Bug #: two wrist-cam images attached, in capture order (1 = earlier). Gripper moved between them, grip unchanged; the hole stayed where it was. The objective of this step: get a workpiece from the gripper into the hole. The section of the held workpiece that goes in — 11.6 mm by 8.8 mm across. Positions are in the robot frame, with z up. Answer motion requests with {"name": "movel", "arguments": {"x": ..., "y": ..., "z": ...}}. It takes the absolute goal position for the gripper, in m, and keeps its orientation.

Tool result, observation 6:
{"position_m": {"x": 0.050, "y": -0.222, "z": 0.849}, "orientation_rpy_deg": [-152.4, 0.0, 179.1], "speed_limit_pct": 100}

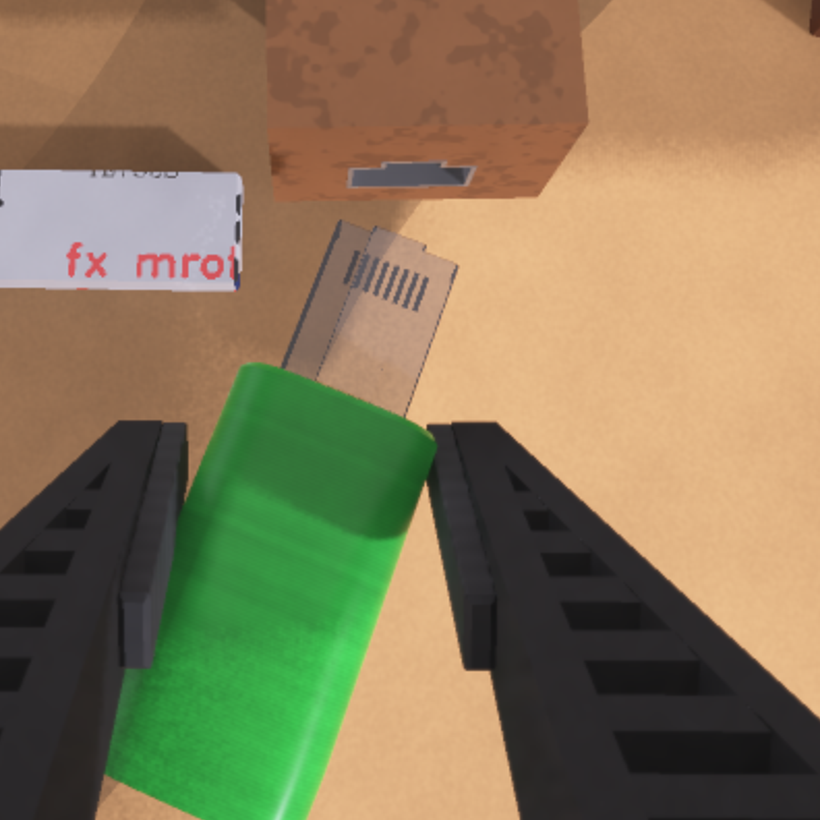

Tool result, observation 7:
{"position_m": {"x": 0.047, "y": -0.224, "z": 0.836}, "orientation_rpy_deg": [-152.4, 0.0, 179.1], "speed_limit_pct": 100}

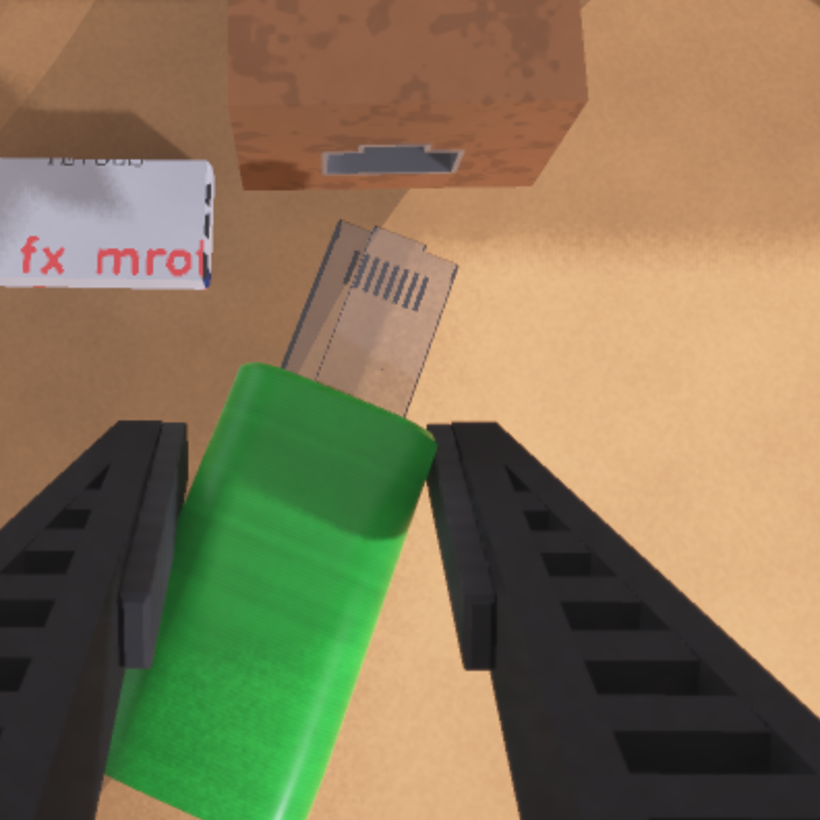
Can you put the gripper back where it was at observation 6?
{"name": "movel", "arguments": {"x": 0.050, "y": -0.222, "z": 0.849}}
